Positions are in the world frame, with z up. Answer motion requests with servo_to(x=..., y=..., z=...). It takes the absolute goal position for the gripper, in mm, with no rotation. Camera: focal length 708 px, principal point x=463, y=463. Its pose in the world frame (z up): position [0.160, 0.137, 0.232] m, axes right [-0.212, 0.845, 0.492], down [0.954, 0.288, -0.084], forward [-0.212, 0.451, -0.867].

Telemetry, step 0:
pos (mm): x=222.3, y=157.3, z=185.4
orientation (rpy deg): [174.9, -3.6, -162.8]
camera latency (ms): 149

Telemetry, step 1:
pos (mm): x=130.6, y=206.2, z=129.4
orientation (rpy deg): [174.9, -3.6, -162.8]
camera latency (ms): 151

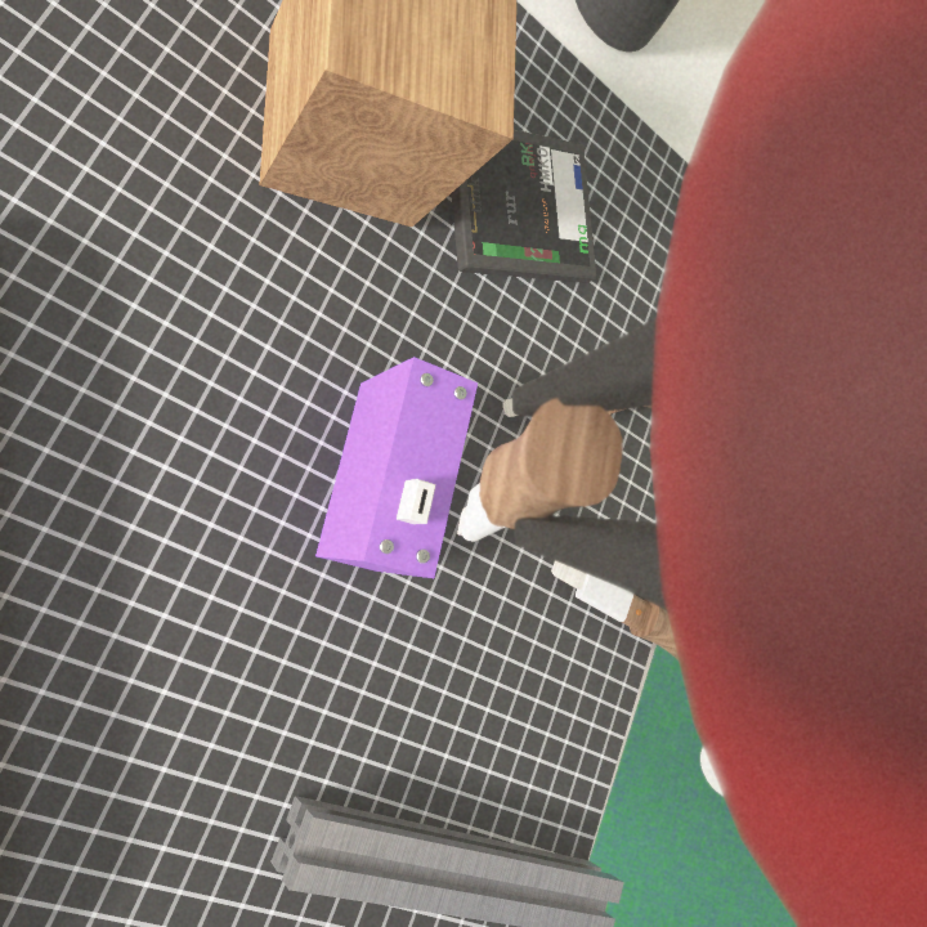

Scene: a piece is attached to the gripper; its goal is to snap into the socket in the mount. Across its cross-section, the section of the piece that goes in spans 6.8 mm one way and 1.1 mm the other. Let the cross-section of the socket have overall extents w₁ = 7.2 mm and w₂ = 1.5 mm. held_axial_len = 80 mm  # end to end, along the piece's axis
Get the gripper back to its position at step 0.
servo_to(x=222.3, y=157.3, z=185.4)
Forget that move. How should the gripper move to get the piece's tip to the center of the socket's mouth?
servo_to(x=124.6, y=203.8, z=108.9)
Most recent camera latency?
151 ms
